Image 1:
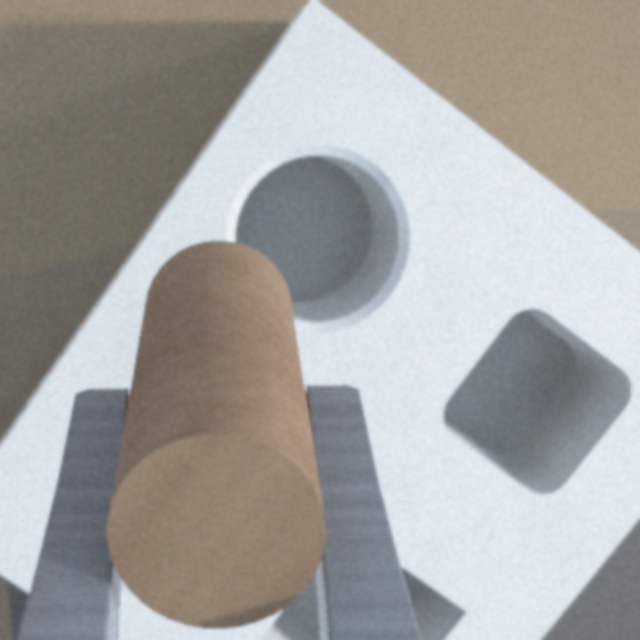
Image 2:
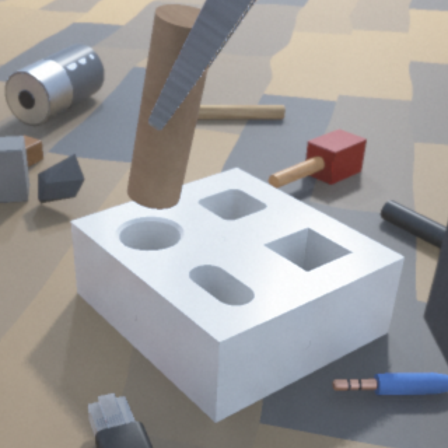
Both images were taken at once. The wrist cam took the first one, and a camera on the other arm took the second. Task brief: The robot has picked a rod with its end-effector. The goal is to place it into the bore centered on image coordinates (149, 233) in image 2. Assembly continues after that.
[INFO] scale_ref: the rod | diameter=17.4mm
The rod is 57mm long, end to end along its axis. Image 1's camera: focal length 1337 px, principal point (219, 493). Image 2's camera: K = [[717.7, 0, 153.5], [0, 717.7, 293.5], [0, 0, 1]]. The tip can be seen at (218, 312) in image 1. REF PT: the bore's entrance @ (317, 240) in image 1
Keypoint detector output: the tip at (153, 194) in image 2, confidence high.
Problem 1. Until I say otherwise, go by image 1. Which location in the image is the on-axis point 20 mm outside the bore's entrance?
(335, 251)

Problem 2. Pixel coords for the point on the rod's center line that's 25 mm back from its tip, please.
(217, 388)

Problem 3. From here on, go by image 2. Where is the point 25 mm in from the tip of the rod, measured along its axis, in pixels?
(166, 124)

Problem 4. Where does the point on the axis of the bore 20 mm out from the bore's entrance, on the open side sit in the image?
(148, 182)

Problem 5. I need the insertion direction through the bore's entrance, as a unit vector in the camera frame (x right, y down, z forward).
[0.01, 0.82, 0.57]

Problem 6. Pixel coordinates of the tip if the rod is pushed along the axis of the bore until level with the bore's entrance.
(154, 255)

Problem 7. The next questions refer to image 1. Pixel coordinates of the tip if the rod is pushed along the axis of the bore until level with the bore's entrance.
(213, 292)

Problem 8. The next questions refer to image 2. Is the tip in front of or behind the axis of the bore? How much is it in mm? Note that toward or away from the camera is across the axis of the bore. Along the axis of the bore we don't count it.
15.6 mm in front

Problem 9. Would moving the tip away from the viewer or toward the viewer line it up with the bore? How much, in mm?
15.6 mm away

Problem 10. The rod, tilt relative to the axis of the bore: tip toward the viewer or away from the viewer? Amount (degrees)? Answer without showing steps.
5.7° away

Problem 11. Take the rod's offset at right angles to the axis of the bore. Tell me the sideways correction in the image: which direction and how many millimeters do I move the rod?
Left, 1.5 mm

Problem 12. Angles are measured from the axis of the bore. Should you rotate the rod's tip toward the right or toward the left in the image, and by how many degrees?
Toward the right, 9.7°

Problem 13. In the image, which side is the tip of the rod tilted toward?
Left
